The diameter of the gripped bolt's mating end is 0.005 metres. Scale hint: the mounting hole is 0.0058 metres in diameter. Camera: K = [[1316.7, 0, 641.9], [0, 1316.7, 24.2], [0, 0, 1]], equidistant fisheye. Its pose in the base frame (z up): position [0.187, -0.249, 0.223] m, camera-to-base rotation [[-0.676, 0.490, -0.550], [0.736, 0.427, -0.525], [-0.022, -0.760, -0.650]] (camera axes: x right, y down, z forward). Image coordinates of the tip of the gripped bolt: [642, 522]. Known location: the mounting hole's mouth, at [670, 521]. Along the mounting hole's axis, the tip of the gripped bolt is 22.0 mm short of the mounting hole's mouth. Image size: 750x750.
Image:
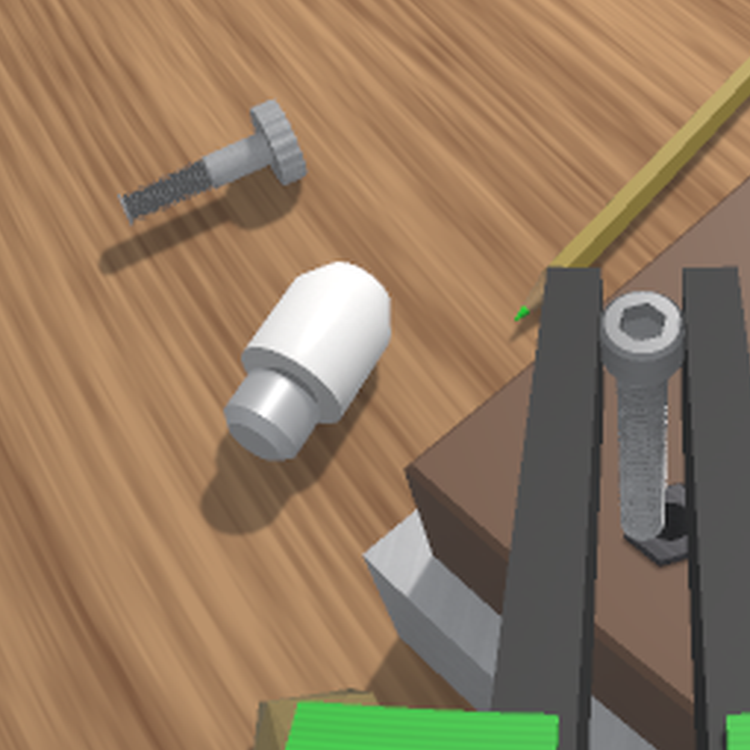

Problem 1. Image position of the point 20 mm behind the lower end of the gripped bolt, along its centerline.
[642, 433]

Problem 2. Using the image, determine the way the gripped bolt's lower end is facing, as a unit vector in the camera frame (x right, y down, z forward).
[0.00, 0.75, 0.66]

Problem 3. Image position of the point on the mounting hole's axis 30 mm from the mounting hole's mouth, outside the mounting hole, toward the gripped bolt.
[668, 398]

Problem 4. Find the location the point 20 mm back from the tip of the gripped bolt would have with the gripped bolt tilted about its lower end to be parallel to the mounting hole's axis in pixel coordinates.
[638, 430]

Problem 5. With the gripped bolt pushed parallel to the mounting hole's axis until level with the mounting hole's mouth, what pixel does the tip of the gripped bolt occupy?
[646, 601]

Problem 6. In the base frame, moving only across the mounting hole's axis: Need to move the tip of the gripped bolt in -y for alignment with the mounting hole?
yes

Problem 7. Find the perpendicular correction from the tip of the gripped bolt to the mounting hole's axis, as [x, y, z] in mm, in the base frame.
[-10.8, -5.6, 0.0]

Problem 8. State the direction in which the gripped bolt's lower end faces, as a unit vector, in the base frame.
[0.00, -0.03, -1.00]

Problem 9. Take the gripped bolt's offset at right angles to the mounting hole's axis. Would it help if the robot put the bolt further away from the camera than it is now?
Yes

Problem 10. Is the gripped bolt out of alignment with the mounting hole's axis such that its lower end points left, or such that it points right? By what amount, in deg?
1.2° left
